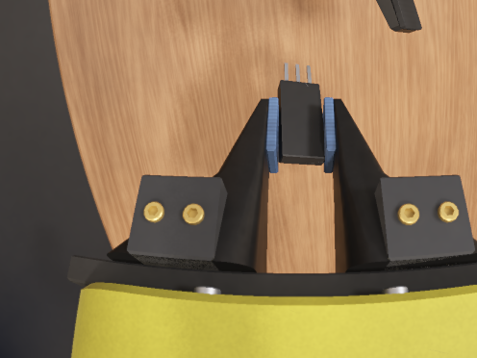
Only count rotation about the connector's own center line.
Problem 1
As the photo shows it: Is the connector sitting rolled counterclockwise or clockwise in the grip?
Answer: Clockwise
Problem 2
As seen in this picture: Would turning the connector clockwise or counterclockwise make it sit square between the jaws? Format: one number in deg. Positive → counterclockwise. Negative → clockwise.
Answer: +13
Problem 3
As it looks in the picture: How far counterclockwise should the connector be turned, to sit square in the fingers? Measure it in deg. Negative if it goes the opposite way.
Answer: +13
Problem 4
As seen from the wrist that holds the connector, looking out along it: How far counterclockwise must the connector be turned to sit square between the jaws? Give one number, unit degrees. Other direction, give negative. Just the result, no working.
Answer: +13
